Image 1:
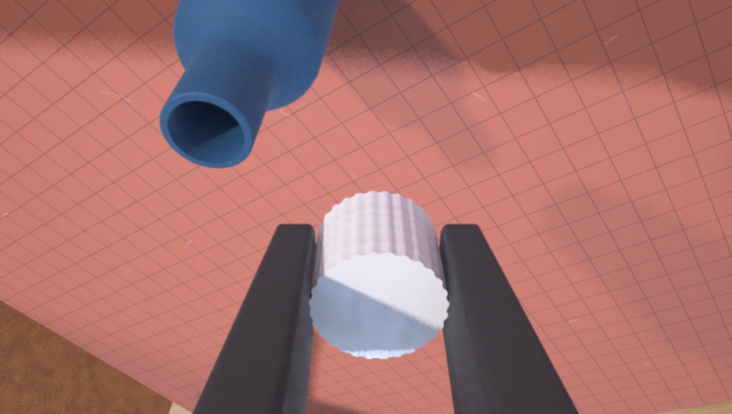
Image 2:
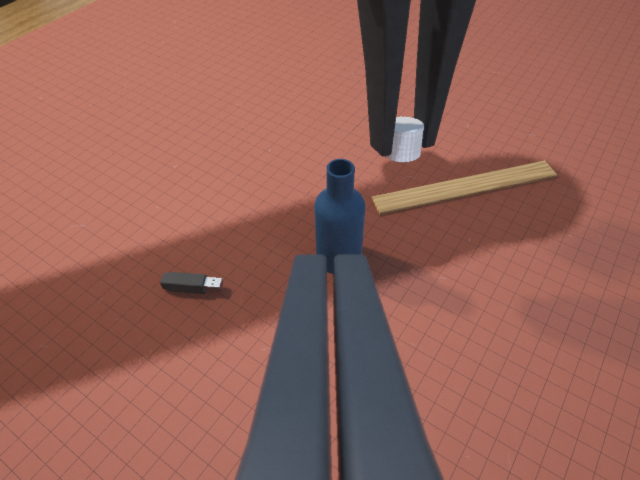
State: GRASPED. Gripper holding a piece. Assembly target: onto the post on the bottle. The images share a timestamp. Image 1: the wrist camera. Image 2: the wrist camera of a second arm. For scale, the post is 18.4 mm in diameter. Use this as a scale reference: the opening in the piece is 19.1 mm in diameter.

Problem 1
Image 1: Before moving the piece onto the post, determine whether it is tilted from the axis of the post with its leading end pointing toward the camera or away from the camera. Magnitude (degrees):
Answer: 13° away
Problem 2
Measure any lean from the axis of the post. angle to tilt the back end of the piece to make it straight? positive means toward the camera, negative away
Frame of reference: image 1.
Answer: -13°
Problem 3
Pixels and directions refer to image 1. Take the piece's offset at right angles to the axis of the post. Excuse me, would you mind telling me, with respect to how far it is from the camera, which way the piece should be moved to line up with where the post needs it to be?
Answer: Nearer the camera
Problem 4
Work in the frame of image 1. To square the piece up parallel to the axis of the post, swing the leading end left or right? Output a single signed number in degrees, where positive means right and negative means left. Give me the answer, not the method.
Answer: +1
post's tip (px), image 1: (206, 133)
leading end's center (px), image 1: (376, 242)
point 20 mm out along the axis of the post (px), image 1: (171, 204)
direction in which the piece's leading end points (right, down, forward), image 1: [0.00, -0.52, 0.85]
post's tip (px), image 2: (340, 167)
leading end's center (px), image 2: (401, 153)
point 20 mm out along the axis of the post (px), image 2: (341, 142)
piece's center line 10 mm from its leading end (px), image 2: (402, 138)
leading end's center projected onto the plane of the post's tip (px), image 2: (399, 168)
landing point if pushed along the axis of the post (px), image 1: (381, 199)
